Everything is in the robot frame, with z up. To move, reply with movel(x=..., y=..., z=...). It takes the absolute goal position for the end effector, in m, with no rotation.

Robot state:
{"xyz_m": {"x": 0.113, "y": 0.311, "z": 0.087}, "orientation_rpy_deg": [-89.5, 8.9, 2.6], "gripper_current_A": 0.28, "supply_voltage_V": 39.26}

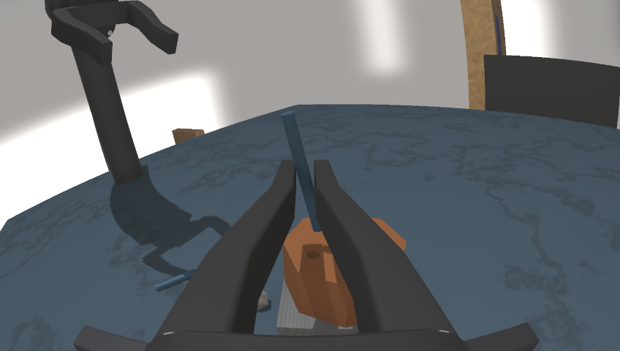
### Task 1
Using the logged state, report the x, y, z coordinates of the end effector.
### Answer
{"x": 0.113, "y": 0.311, "z": 0.087}

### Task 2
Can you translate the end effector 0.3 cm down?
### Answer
movel(x=0.113, y=0.311, z=0.084)
